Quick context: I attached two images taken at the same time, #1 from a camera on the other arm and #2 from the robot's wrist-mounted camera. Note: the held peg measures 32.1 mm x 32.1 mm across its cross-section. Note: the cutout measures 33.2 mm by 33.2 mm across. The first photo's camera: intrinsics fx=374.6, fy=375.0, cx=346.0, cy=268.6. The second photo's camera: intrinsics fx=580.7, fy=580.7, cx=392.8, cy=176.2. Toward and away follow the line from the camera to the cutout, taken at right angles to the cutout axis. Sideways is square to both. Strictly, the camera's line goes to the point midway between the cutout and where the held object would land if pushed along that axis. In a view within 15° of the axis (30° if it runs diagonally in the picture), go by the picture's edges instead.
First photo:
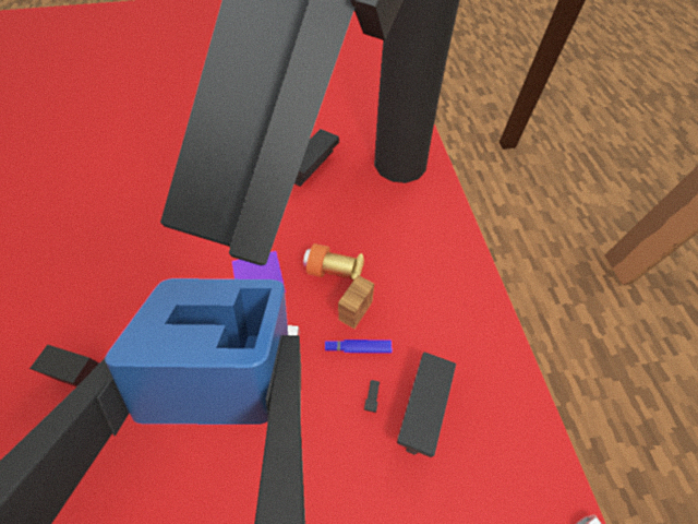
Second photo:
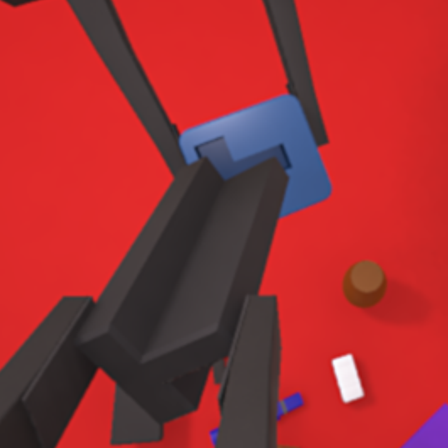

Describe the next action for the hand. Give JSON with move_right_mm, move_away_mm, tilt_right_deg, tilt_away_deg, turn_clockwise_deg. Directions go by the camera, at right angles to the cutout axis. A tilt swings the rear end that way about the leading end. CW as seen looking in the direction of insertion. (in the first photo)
{"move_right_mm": -4.2, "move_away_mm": -1.3, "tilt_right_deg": -26, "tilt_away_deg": -11, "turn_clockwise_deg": 10}

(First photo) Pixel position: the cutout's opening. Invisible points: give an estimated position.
(217, 314)

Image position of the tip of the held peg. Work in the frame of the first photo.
(215, 239)

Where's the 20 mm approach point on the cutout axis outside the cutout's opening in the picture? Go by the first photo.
(207, 267)

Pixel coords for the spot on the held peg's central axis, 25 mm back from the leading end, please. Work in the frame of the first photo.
(238, 164)

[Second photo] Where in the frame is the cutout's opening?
(249, 170)

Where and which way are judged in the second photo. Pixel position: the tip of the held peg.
(244, 183)

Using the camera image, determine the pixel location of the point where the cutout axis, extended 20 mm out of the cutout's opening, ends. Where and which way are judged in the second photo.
(250, 172)

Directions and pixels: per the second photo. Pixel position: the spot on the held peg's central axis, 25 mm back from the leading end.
(229, 221)

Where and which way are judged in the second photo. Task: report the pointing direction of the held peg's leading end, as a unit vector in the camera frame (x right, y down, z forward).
[-0.03, -0.47, 0.88]

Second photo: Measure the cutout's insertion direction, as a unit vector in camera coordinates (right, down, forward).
[-0.26, -0.05, 0.97]

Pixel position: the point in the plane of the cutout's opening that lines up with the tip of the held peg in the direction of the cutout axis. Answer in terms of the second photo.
(244, 179)

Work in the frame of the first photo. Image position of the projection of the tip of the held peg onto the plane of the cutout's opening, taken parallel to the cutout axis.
(228, 310)

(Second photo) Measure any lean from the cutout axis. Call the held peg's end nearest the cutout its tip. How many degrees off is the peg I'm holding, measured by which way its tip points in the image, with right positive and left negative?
12°
